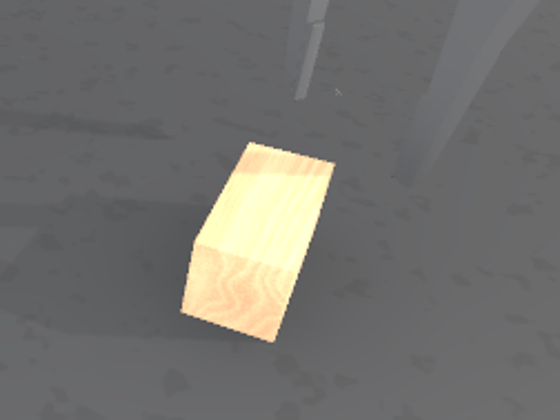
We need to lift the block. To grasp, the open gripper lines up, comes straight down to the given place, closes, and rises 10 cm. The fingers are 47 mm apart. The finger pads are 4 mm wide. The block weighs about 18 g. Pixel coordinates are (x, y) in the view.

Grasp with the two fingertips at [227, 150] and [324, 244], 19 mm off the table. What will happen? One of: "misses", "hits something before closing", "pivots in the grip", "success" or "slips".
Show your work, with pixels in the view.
Way in: clear.
The fingers overlap it by 4 mm from their tips.
Width at the pads: 36 mm
Once gripped, the pads press on it about 25° from head-on.
Weight: about 18 g
Center of mass: [260, 235], 9 mm horizontally from the middle of where it's gripped
The pads can hold that.
Answer: success
